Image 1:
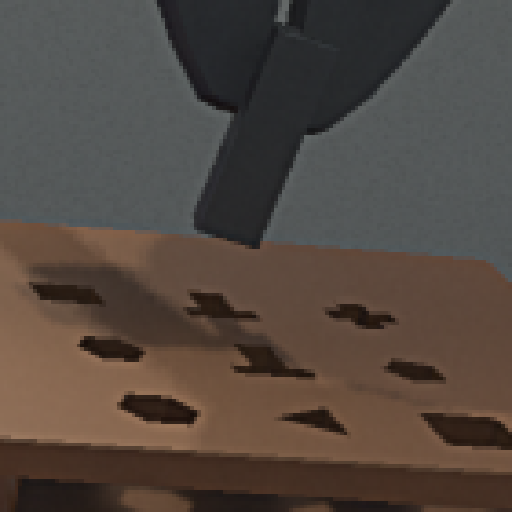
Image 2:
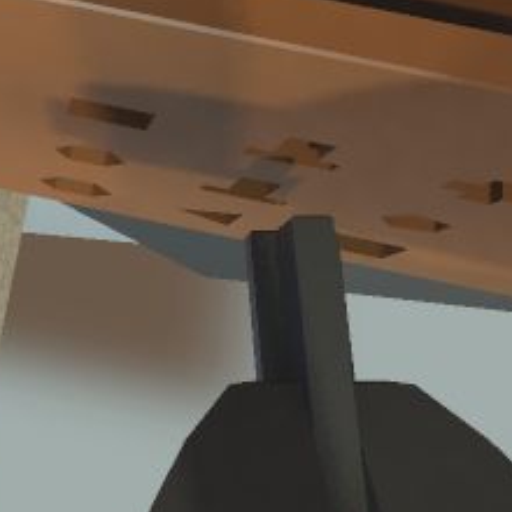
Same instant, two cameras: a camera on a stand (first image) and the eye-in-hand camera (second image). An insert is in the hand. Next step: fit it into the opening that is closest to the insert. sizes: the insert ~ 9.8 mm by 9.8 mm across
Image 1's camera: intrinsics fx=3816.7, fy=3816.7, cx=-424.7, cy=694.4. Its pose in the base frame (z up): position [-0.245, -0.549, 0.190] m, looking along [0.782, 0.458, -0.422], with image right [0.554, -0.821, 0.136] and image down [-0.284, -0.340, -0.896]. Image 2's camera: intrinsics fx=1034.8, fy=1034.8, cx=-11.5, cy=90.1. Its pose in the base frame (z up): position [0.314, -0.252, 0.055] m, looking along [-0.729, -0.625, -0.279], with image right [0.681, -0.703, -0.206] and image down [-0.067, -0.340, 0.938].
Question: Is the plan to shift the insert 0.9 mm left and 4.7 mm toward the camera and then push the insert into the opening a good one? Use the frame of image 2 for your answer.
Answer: No. That move goes the wrong way. Swing the insert's rear end 12° left, pivoting on its tip. Shift the insert 0.9 mm left and 4.7 mm away from the camera. Then slide it straight in.
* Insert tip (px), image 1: [216, 231]
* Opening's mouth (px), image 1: [214, 304]
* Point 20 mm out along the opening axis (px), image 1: [244, 172]
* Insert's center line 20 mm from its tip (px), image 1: [268, 100]
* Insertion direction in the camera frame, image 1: [-0.14, 0.90, 0.42]
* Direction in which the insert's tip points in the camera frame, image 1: [-0.32, 0.89, 0.31]
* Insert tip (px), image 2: [299, 225]
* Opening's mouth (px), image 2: [299, 153]
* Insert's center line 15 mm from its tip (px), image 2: [313, 367]
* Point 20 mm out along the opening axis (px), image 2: [277, 326]
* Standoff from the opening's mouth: 9.4 mm
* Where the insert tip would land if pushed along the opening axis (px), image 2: [309, 143]
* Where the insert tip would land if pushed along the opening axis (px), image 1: [202, 293]
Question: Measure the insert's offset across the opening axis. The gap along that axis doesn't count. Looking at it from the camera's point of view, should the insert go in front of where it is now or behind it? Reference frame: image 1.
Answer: front
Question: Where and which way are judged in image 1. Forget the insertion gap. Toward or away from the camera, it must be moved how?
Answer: Toward the camera
